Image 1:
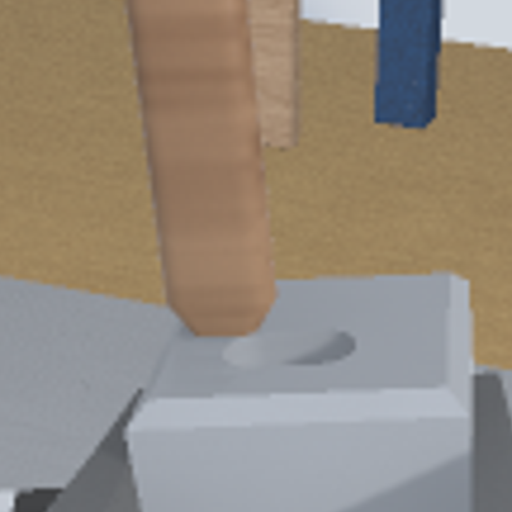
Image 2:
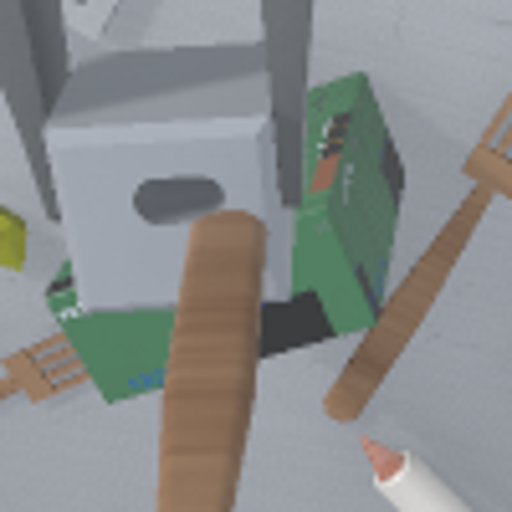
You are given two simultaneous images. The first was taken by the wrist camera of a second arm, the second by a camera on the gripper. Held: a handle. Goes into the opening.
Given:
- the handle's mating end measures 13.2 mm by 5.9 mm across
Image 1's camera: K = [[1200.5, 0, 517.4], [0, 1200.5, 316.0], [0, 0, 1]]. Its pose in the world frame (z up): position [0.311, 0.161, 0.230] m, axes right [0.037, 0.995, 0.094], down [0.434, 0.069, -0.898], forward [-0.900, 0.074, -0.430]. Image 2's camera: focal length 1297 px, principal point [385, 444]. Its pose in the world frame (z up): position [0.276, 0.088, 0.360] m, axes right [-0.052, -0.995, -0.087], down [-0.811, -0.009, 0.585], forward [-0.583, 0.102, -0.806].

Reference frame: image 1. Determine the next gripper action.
Swing the handle's back end 6 degrees to the near side, pivoting on its leading end. Twist it 2 degrees counterclockwise, as seen from its back end. Move the handle 7.2 mm right and 5.4 mm to the near side. Then guide it straight in.
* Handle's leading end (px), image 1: [225, 330]
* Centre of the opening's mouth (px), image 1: [290, 348]
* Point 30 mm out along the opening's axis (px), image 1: [258, 101]
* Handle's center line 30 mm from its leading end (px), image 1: [196, 80]
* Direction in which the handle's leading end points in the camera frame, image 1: [0.02, 0.93, 0.36]
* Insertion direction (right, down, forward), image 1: [0.03, 0.89, 0.46]
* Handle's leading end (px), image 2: [230, 220]
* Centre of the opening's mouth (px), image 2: [179, 200]
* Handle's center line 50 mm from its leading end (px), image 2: [207, 403]
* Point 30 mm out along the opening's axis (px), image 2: [159, 282]
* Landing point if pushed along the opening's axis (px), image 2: [230, 218]
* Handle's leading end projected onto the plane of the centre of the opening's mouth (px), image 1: [226, 336]

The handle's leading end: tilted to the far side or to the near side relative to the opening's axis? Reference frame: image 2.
Near side

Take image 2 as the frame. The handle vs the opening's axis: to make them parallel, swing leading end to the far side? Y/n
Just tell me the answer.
Yes

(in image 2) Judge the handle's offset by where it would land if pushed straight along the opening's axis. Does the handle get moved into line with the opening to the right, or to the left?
left

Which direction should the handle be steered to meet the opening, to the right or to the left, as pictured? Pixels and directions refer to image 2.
It should be steered to the left.
